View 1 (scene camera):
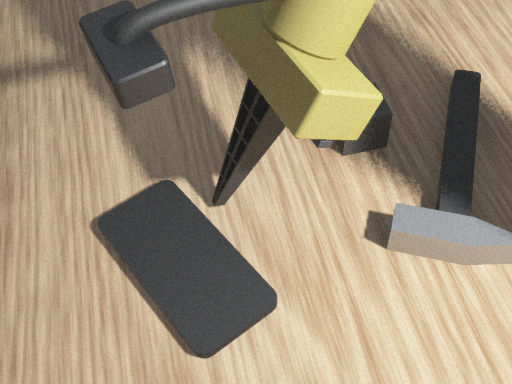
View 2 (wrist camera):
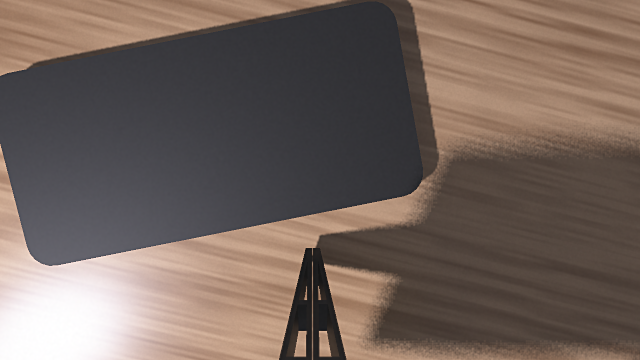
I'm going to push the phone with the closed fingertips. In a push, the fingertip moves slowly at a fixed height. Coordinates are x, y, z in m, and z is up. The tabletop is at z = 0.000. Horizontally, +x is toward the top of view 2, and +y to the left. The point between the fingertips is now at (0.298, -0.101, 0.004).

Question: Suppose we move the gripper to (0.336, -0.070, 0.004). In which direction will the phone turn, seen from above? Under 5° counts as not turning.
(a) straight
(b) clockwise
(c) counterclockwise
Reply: a
